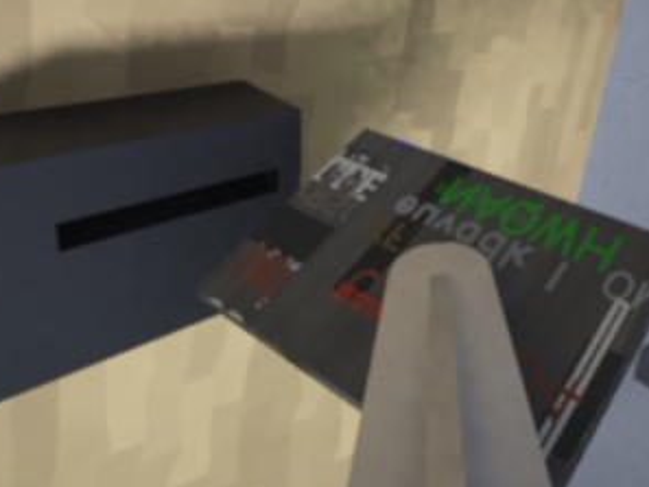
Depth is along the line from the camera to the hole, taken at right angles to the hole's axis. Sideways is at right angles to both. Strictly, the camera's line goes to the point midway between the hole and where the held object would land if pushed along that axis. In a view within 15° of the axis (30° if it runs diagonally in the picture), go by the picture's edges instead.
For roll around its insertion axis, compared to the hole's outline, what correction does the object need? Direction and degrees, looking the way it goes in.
Clockwise 26.1°

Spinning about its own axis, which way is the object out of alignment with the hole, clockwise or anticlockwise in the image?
It's out anticlockwise.

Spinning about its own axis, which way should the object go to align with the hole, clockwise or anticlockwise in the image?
It should go clockwise.

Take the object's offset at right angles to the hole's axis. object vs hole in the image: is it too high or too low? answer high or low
high

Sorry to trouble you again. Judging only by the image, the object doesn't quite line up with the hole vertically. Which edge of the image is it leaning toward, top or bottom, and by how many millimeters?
Top, 12.7 mm

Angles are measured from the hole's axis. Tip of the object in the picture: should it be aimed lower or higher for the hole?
higher

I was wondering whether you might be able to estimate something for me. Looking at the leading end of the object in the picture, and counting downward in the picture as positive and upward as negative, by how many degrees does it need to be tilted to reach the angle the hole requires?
-6.3°

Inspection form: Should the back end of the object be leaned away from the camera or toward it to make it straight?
The back end should be leaned 4.6° toward the camera.

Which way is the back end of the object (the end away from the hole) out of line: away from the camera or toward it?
Away from the camera

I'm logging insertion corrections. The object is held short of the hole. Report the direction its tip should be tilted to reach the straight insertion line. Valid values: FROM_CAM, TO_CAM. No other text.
FROM_CAM

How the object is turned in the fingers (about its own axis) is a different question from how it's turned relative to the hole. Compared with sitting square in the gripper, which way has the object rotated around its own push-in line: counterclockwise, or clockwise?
It has rotated counterclockwise, by 16.2 degrees.

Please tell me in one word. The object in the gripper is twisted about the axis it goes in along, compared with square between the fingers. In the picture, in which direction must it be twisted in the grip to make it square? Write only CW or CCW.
CW

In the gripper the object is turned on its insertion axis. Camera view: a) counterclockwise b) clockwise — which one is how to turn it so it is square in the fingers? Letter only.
b
